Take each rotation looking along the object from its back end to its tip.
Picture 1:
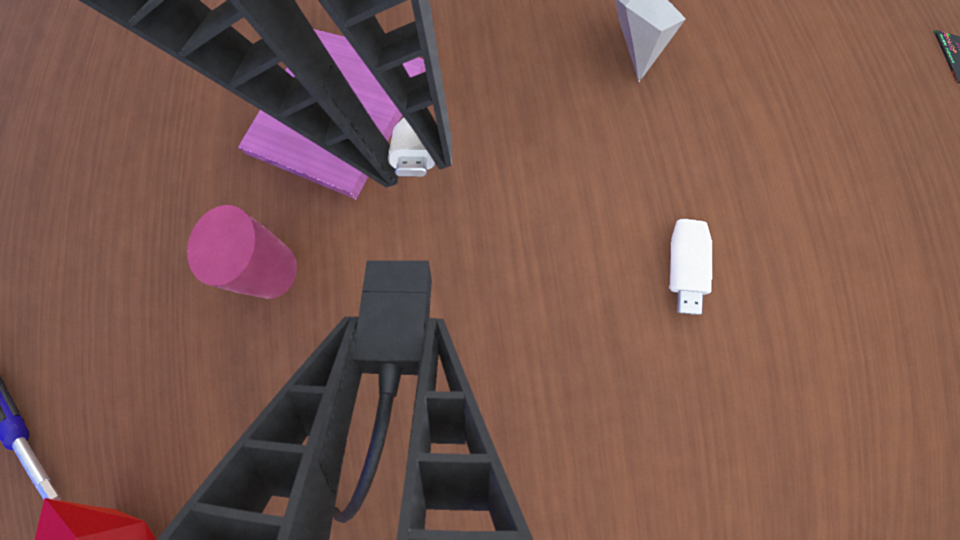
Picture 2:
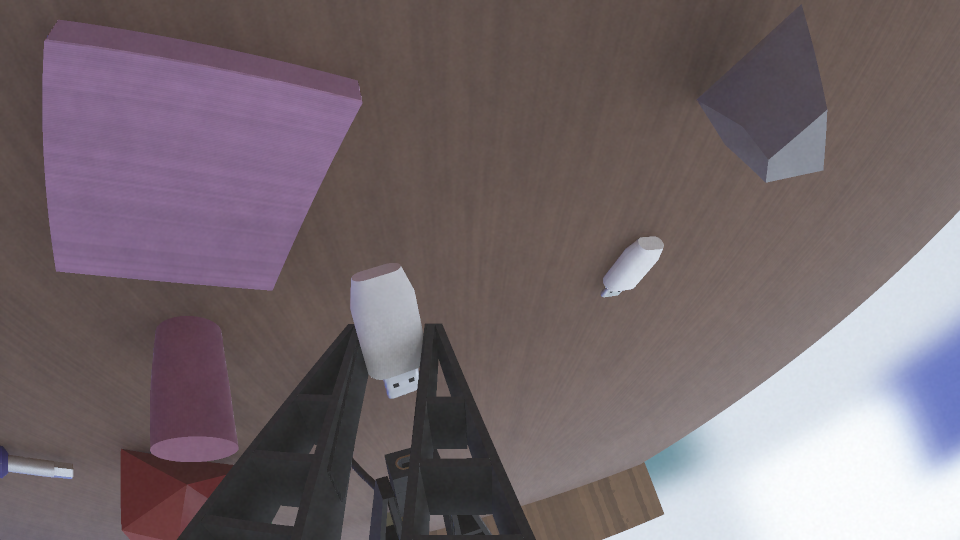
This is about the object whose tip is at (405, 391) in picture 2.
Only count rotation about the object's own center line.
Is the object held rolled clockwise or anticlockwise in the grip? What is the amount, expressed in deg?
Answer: anticlockwise, 26 degrees
